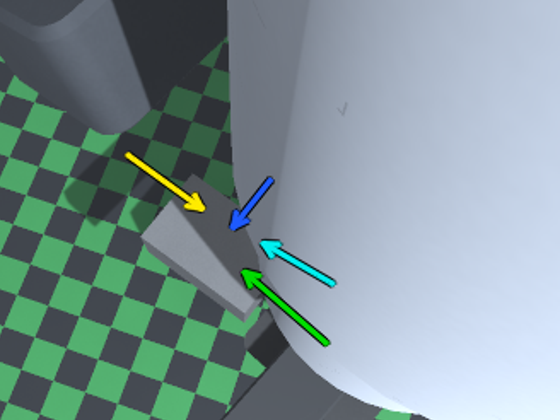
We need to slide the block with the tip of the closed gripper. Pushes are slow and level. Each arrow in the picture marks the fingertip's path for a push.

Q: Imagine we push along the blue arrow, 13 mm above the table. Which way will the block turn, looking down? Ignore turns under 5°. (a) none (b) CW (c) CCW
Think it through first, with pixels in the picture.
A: The push goes from [270, 180] to [233, 227].
In the picture, it goes mostly down.
The center of mass is at [218, 249].
The push's line passes through the center of mass.
Pushing down, through the center of mass, slides it with almost no turn.
Answer: a
